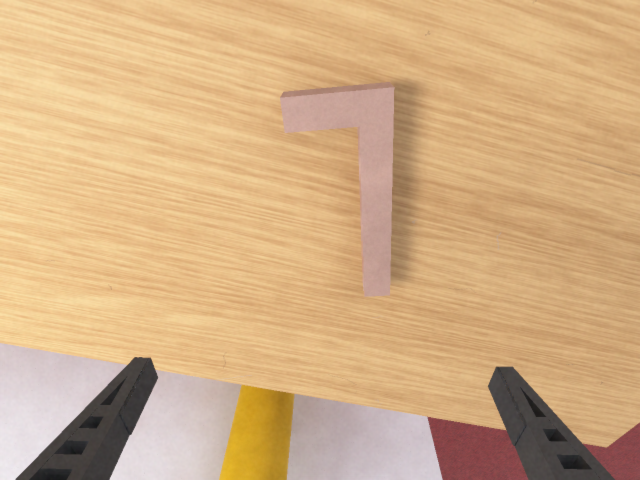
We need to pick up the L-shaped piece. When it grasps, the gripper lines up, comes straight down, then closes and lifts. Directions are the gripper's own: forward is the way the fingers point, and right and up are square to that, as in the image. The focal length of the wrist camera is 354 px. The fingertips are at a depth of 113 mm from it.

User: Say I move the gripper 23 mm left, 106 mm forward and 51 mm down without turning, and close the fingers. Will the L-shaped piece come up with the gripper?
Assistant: No.

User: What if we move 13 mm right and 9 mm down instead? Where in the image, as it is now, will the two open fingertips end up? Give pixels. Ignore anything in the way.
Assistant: [200, 386] and [524, 394]

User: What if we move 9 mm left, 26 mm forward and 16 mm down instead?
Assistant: [170, 337] and [434, 344]
